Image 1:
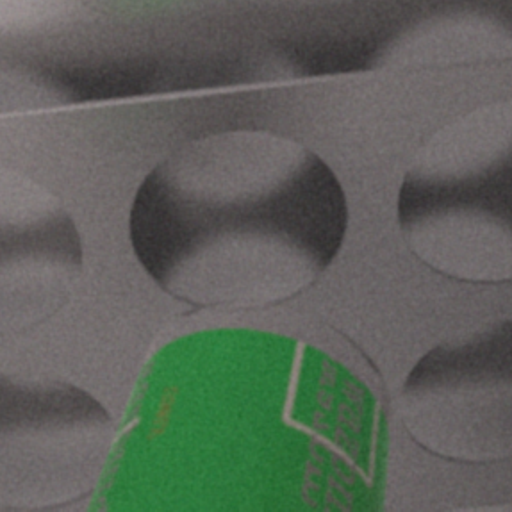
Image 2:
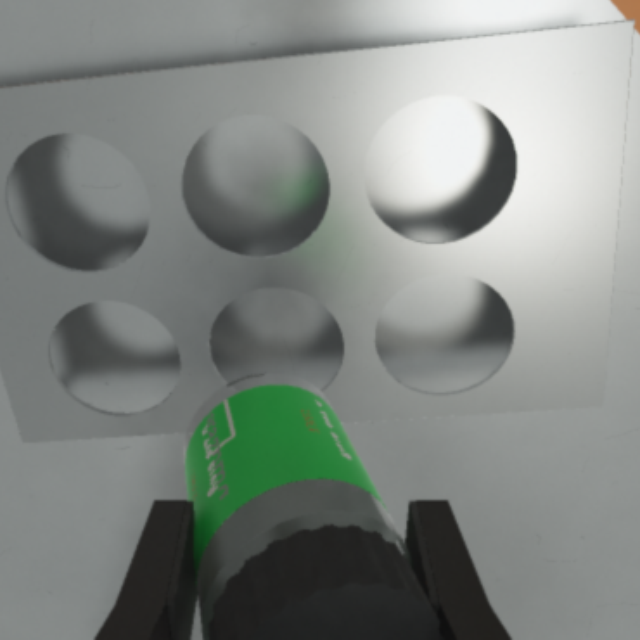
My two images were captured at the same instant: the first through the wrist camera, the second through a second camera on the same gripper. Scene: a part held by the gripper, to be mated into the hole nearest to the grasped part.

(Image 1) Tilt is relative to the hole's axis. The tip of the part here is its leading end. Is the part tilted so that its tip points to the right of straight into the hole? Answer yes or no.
yes
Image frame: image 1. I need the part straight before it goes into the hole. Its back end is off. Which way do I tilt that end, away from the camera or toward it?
Toward the camera.
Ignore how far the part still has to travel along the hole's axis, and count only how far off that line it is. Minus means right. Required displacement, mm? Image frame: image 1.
1 mm
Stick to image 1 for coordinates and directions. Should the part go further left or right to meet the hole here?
left
